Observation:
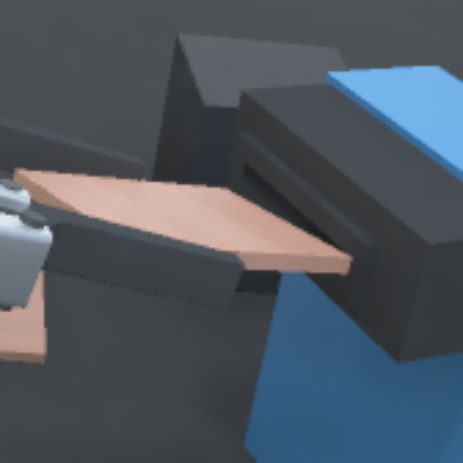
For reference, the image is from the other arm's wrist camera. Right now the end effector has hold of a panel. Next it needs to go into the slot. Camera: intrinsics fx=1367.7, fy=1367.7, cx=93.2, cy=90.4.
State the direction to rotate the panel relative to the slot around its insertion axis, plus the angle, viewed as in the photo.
clockwise, 8°
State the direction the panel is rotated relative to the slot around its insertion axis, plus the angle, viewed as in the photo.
counterclockwise, 8°
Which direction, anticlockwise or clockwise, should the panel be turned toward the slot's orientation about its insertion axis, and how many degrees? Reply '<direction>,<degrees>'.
clockwise,8
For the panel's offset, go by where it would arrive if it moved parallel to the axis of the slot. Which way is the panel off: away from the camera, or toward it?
toward
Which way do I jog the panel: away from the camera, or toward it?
away
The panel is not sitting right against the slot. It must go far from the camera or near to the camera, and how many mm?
Far from the camera, by 3 mm.
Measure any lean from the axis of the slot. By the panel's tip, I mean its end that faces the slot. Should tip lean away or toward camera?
toward
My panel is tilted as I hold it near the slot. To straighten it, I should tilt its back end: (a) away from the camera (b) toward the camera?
a
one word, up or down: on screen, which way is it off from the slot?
down
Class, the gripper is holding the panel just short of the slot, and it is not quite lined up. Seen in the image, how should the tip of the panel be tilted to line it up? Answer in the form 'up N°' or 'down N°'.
up 8°
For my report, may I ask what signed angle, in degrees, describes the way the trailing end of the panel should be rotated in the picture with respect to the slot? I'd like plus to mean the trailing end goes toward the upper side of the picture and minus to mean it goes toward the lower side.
-8°
